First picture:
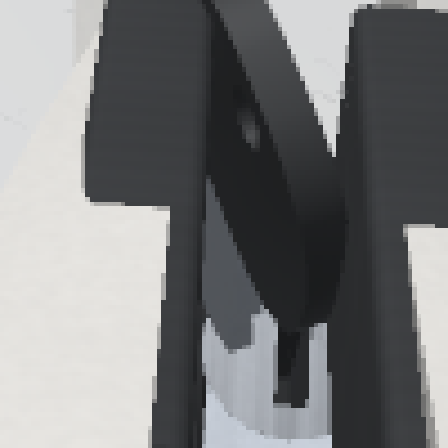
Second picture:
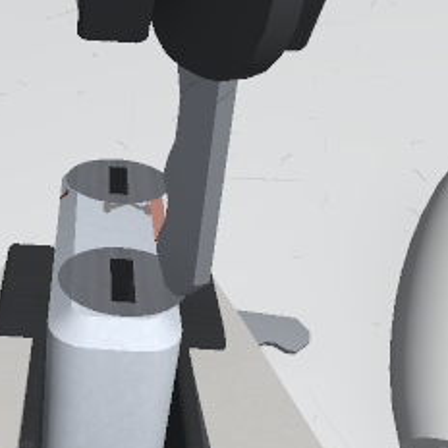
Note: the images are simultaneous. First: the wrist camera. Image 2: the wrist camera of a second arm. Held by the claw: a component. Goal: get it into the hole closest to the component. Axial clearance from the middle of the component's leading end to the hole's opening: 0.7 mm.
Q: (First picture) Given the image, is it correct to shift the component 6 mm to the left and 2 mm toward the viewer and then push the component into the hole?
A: No. That move goes the wrong way. Turn the component 23.9° clockwise, as seen from its rear end. Move the component 6 mm to the right and 2 mm toward the viewer. Then push it straight in.

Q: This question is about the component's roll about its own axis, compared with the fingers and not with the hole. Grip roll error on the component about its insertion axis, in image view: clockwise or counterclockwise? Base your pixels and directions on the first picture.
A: counterclockwise

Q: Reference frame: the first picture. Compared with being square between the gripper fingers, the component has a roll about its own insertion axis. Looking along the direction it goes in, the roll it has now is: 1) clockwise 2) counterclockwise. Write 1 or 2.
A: 2
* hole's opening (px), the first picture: [293, 349]
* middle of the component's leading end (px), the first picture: [219, 312]
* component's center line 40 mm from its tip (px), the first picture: [267, 114]
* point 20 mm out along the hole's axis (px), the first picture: [316, 263]
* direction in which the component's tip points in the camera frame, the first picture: [-0.05, 0.40, 0.92]
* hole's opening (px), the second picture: [122, 279]
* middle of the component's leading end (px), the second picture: [178, 289]
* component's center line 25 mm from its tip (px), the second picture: [205, 54]
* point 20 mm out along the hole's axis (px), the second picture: [141, 105]
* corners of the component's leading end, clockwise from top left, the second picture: [165, 285], [180, 282], [192, 293], [176, 296]
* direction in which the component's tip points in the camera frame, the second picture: [-0.01, 0.85, 0.52]
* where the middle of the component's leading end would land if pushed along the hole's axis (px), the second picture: [177, 294]
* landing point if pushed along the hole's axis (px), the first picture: [219, 315]

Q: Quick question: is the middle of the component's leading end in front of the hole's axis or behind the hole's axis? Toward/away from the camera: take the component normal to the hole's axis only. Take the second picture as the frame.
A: in front

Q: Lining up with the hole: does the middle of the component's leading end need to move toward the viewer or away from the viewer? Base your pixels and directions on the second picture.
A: away
